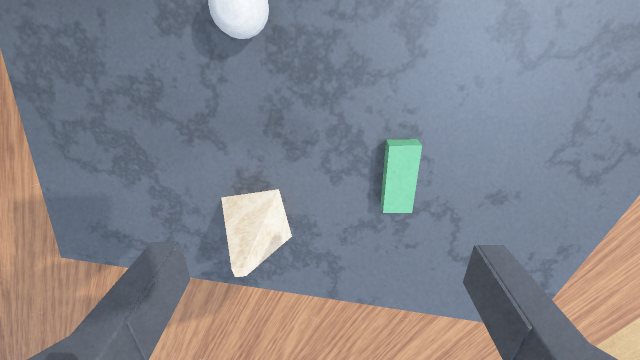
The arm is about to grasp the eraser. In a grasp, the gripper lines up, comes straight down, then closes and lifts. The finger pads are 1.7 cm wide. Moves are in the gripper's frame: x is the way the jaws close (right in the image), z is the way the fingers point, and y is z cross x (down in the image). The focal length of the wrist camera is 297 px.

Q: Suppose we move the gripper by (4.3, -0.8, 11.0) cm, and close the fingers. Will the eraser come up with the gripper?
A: No

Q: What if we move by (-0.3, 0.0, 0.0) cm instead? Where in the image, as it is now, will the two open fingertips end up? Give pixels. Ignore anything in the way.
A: (177, 261) and (459, 264)

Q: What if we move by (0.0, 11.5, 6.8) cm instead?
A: (258, 312) and (392, 314)

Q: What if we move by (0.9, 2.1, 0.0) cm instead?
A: (222, 302) and (479, 305)

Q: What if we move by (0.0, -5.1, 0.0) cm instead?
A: (144, 119) and (512, 119)

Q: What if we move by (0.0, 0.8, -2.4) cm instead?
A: (158, 338) and (496, 343)

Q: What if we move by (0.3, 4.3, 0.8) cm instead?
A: (221, 320) and (444, 323)

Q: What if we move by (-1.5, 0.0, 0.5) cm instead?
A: (149, 251) and (418, 254)

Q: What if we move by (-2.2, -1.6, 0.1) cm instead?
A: (111, 220) and (410, 222)
